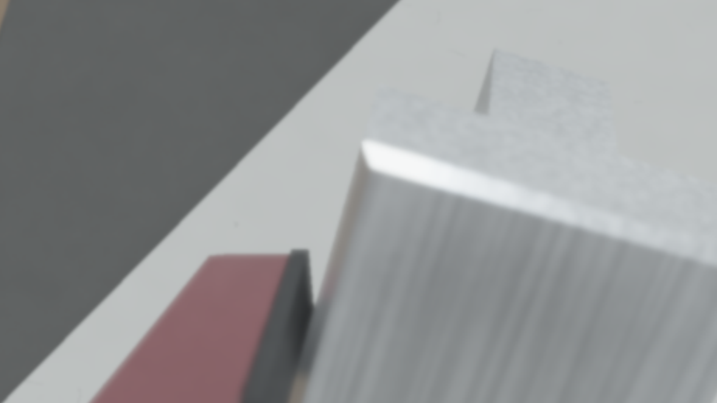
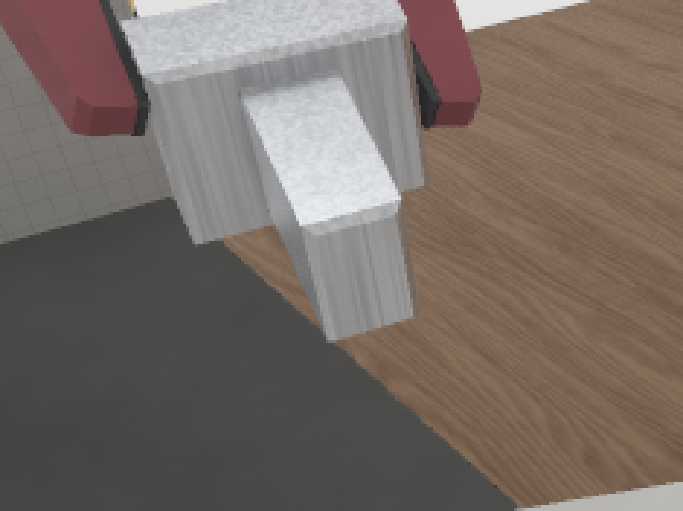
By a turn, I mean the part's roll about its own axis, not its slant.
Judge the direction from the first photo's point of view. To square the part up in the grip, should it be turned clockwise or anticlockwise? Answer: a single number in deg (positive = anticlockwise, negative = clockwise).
18
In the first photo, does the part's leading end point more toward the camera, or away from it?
away
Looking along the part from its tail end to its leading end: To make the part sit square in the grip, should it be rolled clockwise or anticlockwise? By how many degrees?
18° anticlockwise
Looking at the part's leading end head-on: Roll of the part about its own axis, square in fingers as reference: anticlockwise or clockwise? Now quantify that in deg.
18° anticlockwise
